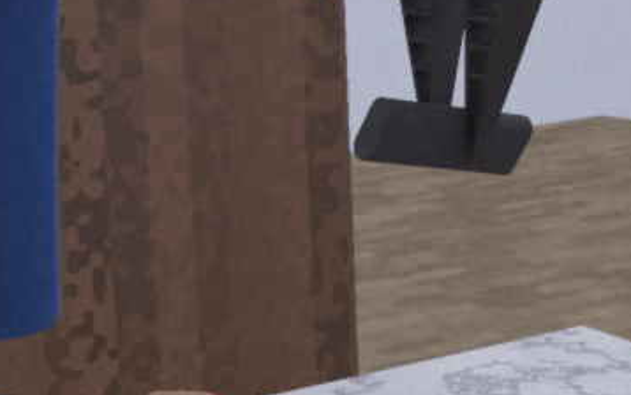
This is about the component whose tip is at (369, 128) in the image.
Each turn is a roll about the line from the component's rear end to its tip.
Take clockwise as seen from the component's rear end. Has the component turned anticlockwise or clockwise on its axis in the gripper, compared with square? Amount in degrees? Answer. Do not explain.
24° anticlockwise
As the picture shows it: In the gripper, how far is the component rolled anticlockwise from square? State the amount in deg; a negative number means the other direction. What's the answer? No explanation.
-24
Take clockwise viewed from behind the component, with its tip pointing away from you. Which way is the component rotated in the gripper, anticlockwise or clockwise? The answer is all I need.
Anticlockwise
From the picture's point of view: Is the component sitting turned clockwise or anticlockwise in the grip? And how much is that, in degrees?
24° clockwise
